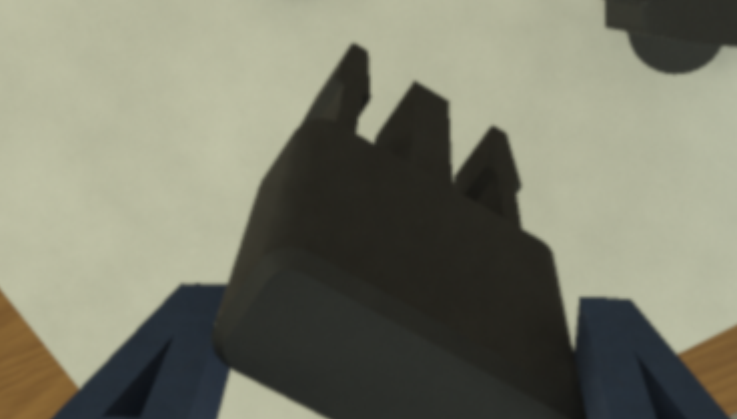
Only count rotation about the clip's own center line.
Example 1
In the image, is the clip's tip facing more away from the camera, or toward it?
away
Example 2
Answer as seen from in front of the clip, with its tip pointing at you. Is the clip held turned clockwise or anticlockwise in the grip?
anticlockwise
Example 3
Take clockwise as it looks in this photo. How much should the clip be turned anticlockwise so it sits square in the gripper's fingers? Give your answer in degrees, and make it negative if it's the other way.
31
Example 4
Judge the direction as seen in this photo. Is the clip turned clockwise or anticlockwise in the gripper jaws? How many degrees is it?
31 degrees clockwise
